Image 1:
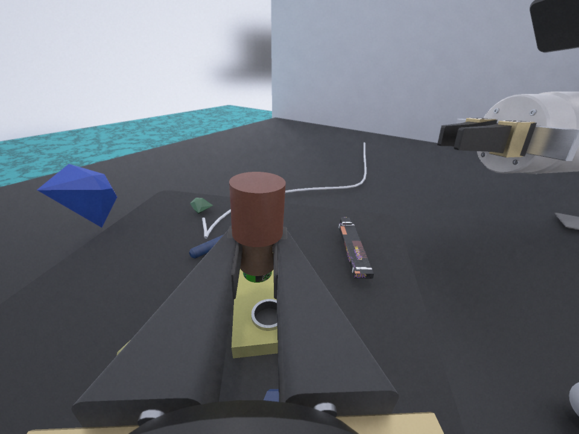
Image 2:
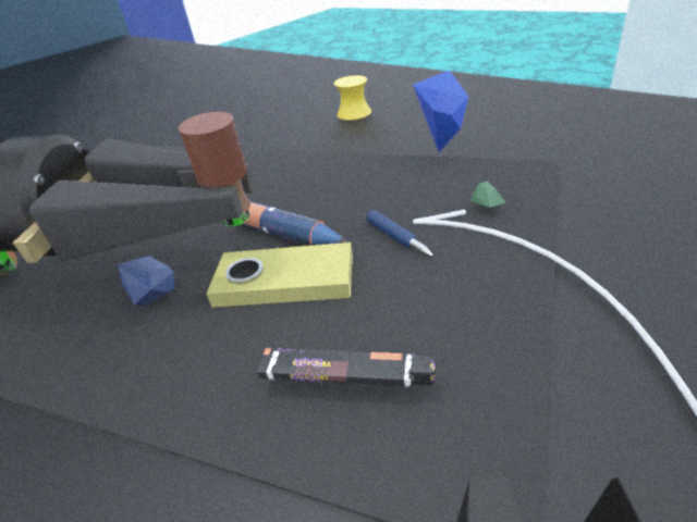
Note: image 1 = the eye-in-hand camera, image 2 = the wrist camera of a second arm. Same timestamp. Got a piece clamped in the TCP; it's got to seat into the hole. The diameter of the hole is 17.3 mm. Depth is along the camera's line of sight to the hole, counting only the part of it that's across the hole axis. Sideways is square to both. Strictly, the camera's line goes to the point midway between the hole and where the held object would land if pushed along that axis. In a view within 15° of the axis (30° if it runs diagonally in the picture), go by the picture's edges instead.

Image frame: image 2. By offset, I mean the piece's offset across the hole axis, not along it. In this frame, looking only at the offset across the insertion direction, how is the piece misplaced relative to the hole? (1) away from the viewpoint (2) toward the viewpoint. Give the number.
1

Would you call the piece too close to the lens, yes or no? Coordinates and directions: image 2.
No

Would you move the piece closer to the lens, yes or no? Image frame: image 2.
Yes

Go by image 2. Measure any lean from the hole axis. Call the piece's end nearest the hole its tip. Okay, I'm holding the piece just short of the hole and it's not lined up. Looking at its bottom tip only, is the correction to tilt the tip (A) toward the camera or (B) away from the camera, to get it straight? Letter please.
A

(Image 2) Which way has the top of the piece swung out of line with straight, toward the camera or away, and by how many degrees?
Toward the camera, 3°

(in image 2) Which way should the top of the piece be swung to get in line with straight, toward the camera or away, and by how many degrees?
Away from the camera, 3°

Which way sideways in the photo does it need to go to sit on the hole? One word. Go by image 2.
left
